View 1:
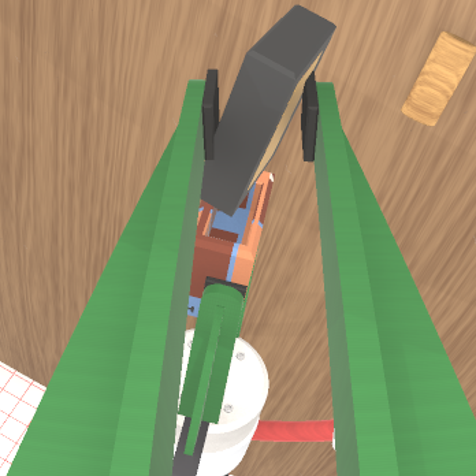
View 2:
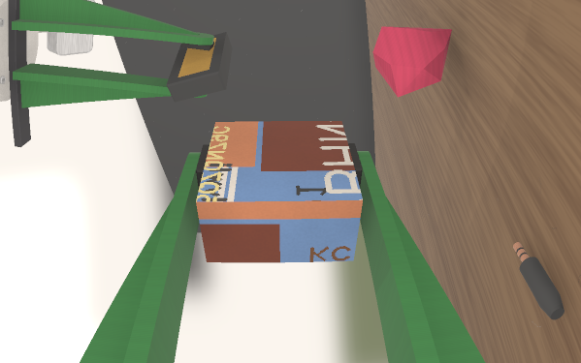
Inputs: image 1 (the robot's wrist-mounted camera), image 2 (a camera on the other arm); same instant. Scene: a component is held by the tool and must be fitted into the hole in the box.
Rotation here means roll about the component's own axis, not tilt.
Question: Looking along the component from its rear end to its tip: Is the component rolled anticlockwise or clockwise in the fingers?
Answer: Clockwise
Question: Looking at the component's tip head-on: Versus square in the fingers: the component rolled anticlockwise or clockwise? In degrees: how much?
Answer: 24° anticlockwise
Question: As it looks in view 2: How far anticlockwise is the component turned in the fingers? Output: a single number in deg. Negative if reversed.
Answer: 24
